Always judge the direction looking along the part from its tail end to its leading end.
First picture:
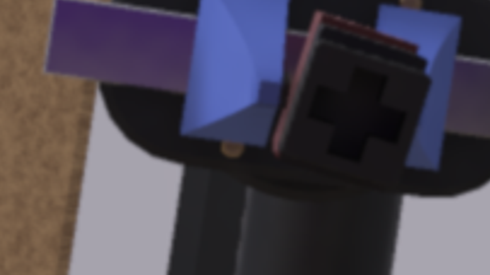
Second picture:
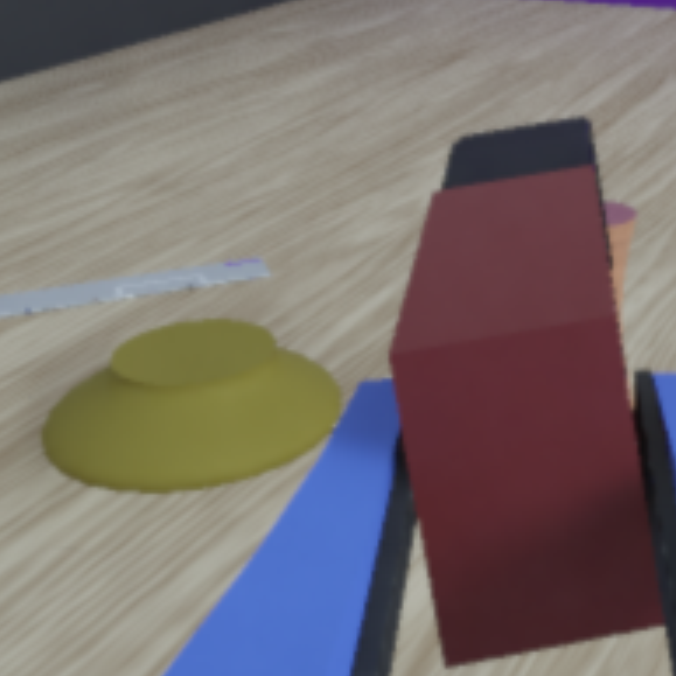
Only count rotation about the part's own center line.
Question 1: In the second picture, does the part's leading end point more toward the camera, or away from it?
away
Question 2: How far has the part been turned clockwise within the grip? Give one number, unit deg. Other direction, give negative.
-9
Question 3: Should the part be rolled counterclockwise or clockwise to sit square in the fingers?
clockwise
